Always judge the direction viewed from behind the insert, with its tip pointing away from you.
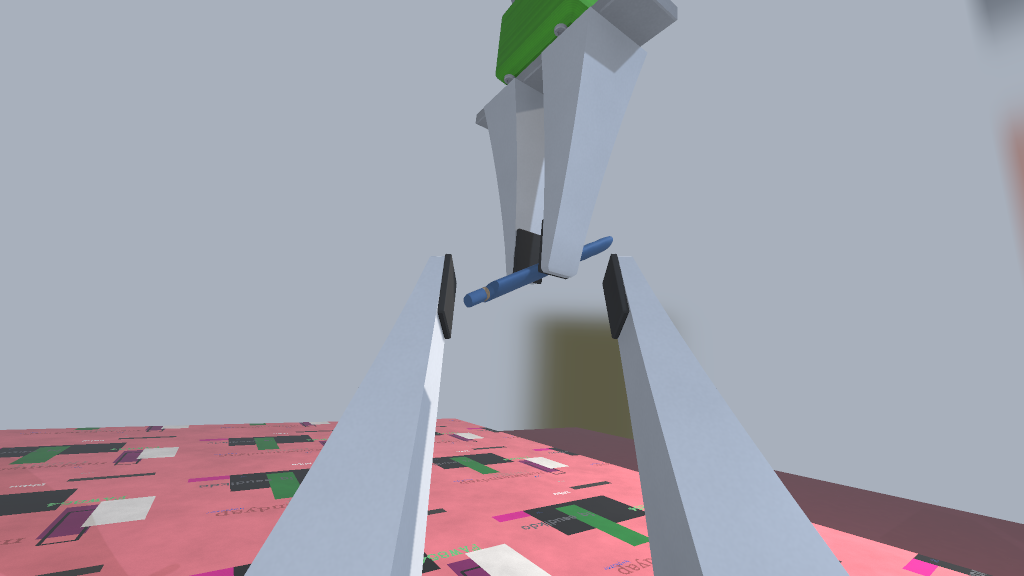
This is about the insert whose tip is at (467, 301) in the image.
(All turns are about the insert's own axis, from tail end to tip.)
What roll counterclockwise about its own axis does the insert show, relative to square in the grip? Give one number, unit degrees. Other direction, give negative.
-20
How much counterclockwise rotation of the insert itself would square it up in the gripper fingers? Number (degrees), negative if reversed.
+20
